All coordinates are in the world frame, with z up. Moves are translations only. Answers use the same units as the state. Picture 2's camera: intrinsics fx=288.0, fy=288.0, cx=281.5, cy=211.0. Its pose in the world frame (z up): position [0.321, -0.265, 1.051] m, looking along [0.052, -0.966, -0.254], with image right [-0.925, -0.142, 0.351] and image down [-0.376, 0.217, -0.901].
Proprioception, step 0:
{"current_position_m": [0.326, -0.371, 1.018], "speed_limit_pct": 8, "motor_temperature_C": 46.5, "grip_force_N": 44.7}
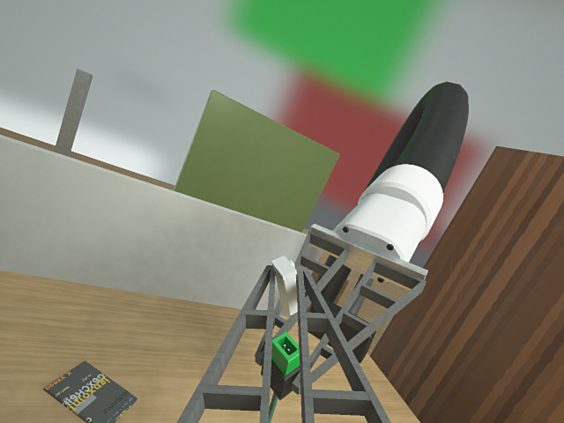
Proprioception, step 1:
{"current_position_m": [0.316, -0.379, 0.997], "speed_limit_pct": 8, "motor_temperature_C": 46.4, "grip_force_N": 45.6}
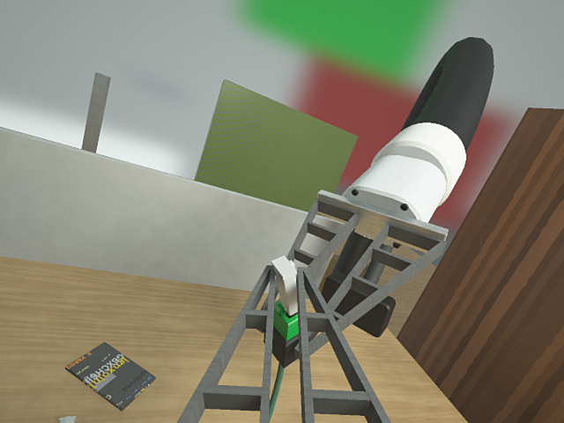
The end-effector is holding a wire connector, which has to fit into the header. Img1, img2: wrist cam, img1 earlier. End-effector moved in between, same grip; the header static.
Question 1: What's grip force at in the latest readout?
45.6 N
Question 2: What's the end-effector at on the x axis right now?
0.316 m
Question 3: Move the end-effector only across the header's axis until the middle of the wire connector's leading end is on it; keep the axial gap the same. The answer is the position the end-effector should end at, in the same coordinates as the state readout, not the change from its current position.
[0.317, -0.380, 0.997]
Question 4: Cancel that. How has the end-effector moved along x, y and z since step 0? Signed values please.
[-0.010, -0.008, -0.021]
